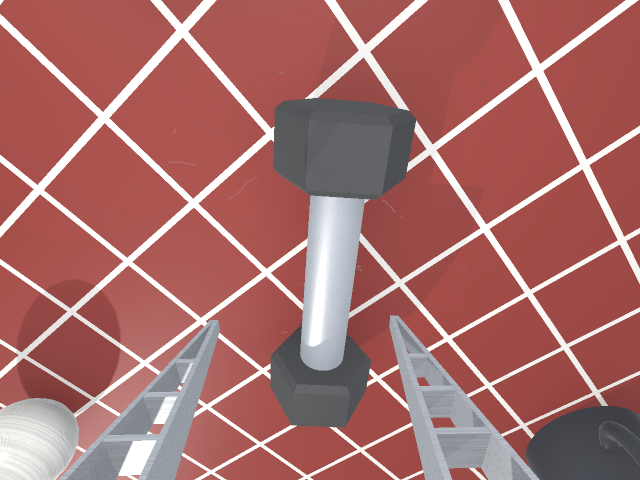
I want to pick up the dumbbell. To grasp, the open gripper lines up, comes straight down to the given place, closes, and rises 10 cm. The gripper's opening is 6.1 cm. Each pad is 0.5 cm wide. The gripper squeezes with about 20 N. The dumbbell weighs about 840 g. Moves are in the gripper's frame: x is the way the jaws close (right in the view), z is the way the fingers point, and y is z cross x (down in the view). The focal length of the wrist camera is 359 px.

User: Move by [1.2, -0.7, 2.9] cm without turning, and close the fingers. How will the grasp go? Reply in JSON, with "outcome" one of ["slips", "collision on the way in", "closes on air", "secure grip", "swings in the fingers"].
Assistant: {"outcome": "closes on air"}

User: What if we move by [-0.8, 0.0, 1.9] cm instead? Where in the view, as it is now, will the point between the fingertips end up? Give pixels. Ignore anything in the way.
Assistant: [286, 292]

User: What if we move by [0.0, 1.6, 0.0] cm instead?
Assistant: [306, 357]

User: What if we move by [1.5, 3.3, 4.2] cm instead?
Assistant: [339, 319]

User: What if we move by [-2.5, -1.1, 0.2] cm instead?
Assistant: [230, 296]

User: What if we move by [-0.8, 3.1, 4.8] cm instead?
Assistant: [295, 308]

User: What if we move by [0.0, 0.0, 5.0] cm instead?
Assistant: [307, 254]

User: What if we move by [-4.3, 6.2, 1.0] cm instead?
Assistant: [217, 417]

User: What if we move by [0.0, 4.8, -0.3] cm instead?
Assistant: [309, 420]
